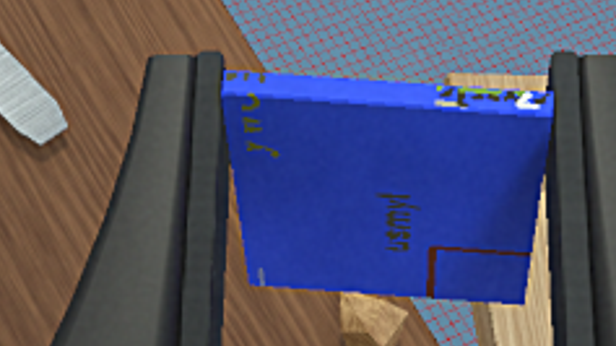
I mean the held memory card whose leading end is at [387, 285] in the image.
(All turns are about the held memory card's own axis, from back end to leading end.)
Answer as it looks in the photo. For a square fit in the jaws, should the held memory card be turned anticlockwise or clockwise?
anticlockwise
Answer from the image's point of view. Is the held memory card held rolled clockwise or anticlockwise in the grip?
clockwise
